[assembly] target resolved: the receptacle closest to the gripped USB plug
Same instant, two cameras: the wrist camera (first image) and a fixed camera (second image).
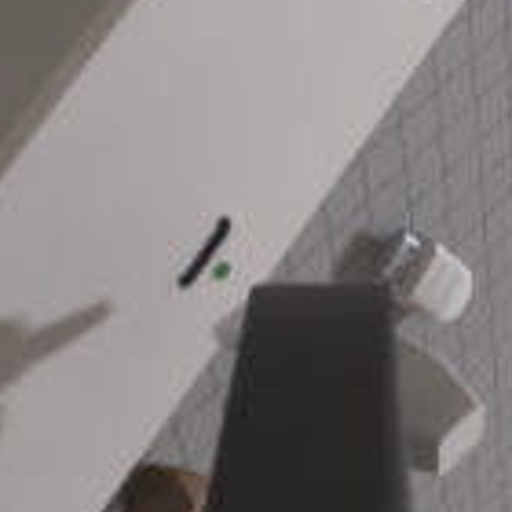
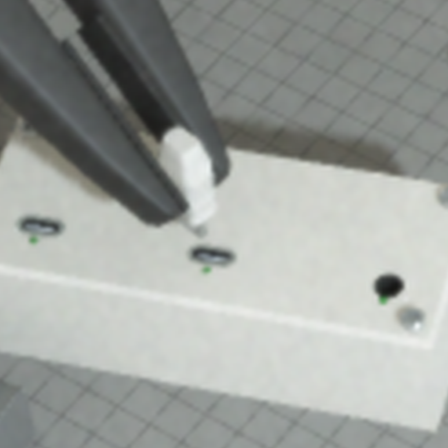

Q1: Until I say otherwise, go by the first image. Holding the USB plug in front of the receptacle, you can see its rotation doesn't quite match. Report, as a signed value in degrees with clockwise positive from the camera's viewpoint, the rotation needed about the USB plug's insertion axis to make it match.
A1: -29 degrees
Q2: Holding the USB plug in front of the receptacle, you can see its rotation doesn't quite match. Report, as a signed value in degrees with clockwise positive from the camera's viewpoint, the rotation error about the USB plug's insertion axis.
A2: +29 degrees
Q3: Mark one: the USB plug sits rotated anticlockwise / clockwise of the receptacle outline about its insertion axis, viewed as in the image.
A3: clockwise
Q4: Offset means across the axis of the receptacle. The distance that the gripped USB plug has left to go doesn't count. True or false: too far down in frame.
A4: True
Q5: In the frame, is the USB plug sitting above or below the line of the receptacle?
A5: Below
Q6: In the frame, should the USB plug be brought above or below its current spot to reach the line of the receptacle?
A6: Above
